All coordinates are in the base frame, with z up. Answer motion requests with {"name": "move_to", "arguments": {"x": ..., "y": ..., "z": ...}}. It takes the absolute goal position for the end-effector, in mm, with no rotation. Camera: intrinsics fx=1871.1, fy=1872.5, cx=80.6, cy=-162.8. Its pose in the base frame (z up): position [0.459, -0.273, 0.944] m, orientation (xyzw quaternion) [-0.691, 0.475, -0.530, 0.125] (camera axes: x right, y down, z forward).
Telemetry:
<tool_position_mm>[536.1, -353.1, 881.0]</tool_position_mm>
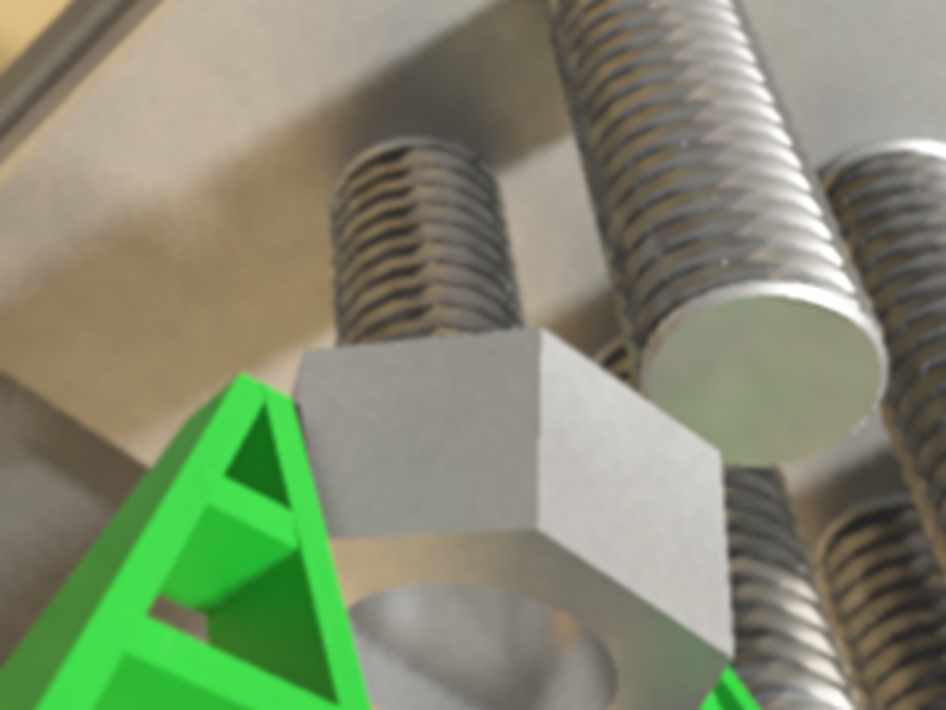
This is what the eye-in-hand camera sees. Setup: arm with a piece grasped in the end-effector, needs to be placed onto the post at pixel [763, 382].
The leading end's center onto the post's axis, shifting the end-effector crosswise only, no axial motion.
{"name": "move_to", "arguments": {"x": 534.6, "y": -364.3, "z": 895.6}}
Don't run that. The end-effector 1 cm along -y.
{"name": "move_to", "arguments": {"x": 536.1, "y": -363.1, "z": 881.0}}
